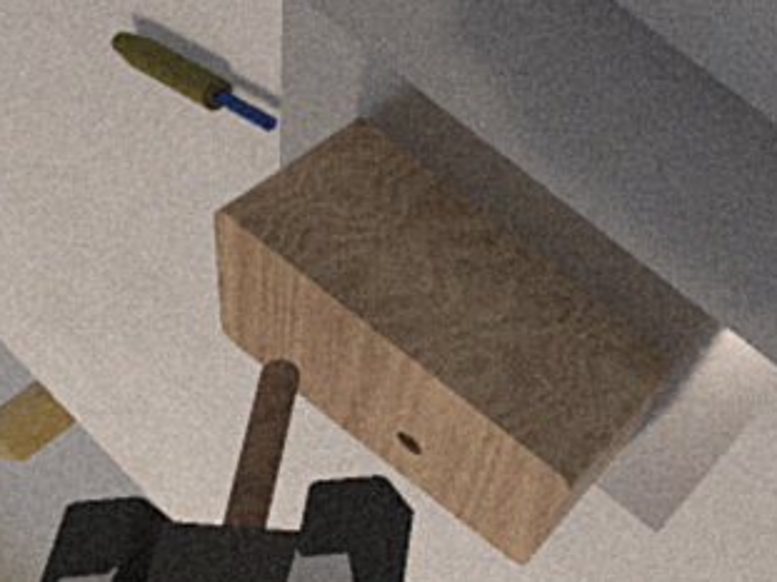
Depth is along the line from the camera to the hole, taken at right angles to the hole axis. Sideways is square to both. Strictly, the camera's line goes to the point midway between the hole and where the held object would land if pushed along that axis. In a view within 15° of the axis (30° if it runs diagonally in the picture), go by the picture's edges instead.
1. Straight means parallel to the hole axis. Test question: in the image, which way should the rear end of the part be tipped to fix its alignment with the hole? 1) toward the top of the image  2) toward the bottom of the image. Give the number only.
1
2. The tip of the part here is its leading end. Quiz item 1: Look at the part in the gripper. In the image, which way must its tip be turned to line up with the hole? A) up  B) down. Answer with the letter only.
B
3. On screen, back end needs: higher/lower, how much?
Higher, 32°
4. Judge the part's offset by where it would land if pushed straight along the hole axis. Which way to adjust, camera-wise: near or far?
Far.
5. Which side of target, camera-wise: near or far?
Near.
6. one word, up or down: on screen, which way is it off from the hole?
up
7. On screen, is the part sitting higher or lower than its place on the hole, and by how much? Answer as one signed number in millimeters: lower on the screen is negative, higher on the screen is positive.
+20 mm
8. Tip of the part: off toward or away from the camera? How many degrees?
Away, 14°
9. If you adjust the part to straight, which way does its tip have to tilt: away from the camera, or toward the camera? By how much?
Toward the camera, 14 degrees
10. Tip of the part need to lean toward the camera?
Yes
